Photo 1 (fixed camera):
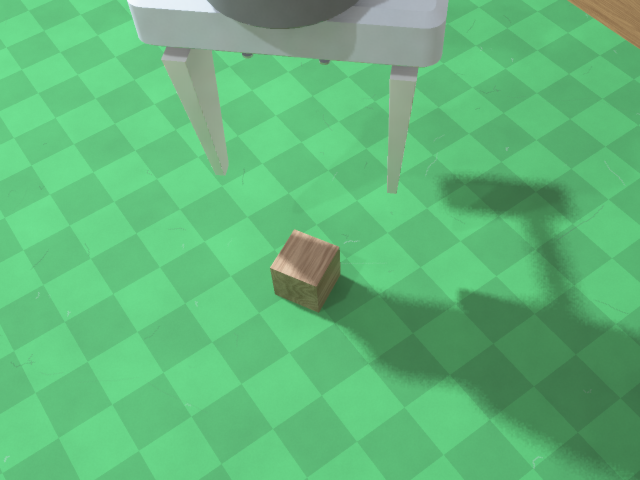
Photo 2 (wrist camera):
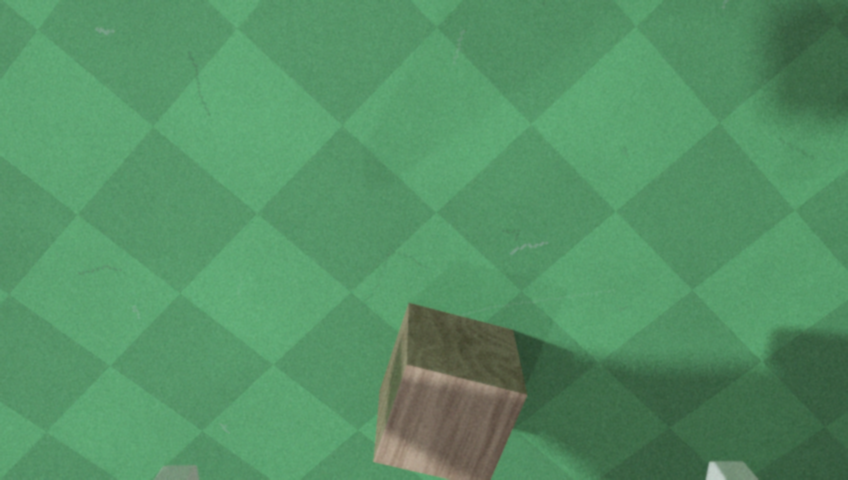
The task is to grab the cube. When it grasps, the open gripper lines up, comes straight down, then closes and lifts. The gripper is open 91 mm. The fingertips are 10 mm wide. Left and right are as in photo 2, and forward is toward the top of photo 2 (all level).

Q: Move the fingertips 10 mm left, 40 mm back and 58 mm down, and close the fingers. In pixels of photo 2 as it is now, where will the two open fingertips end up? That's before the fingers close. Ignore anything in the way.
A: (242, 445) and (572, 442)

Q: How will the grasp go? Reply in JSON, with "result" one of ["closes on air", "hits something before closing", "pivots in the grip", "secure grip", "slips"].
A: {"result": "slips"}
